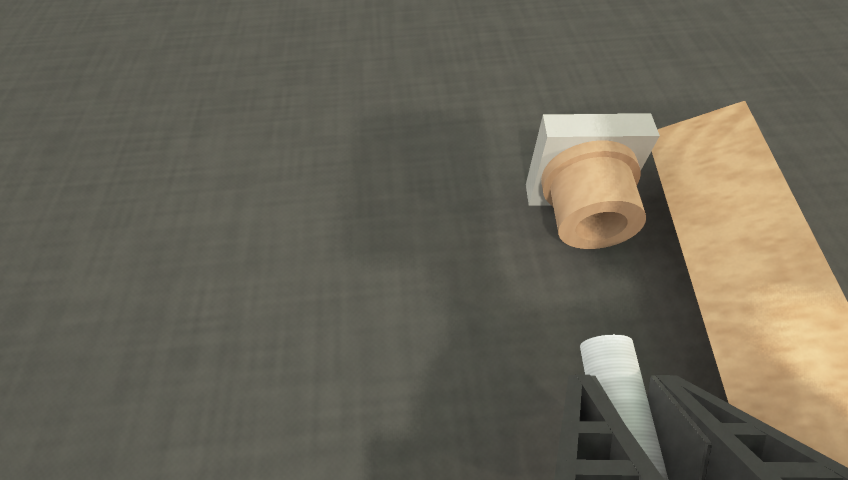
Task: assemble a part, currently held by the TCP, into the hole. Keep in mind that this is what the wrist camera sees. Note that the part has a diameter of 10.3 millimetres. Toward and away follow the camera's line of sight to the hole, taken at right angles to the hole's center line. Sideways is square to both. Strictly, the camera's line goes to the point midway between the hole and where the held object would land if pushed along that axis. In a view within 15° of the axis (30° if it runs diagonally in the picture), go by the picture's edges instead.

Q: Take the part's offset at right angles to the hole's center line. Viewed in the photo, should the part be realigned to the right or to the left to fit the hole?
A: Right
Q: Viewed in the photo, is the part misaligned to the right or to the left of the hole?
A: Left
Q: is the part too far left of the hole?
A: yes
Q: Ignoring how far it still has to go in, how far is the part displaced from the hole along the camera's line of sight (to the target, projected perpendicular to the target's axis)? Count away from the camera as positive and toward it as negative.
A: -3.4 mm
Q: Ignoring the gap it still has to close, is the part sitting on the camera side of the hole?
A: Yes
